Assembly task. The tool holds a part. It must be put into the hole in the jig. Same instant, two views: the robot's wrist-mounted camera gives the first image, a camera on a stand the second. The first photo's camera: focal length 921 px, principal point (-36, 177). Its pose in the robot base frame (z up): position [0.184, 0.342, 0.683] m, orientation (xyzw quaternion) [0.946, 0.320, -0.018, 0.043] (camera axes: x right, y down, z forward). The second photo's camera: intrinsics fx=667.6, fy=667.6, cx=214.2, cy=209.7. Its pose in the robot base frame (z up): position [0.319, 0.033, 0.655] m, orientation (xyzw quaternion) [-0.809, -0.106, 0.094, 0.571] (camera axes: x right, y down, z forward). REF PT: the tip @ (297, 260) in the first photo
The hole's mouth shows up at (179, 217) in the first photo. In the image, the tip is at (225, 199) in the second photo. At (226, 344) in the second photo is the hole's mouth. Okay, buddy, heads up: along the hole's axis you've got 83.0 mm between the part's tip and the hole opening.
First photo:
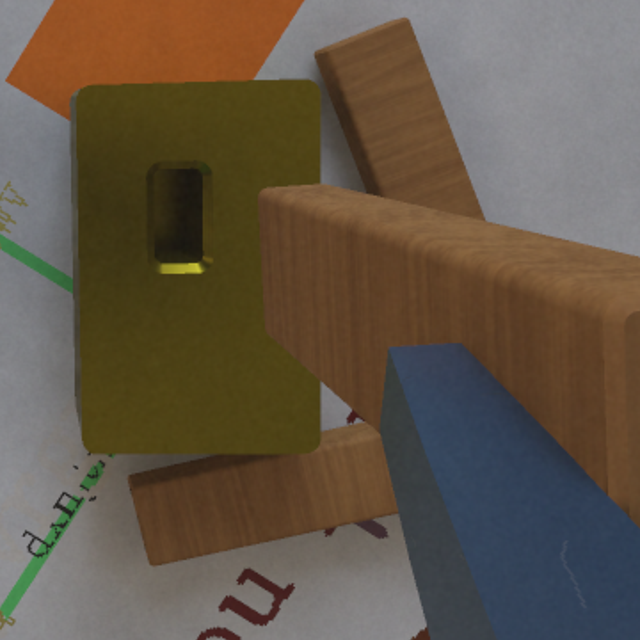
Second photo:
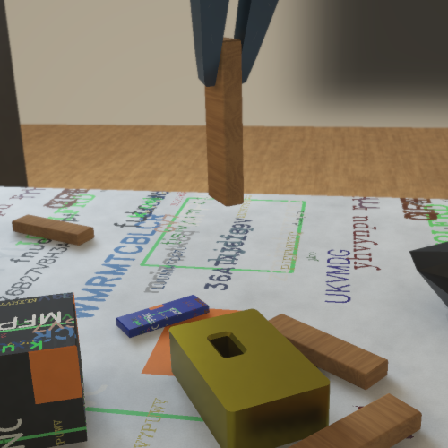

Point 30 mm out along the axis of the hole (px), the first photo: (204, 233)
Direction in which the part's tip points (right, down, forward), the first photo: [0.06, -0.07, 1.00]
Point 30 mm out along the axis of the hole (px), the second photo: (225, 295)
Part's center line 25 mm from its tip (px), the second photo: (224, 153)
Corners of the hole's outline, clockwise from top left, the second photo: (209, 336), (227, 332), (244, 351), (225, 356)
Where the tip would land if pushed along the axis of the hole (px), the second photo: (229, 340)
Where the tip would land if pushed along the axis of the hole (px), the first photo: (192, 204)

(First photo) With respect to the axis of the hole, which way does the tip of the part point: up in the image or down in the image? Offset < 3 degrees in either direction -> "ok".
ok

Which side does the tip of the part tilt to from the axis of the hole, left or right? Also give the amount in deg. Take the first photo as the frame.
0 degrees

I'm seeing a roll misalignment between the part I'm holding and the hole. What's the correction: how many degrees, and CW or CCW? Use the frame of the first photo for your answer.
3° CW

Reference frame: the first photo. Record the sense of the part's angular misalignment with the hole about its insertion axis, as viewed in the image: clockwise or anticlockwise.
anticlockwise

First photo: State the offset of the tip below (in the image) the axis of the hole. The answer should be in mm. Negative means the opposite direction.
-3

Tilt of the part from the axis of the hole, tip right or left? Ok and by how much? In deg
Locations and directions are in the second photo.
0 degrees
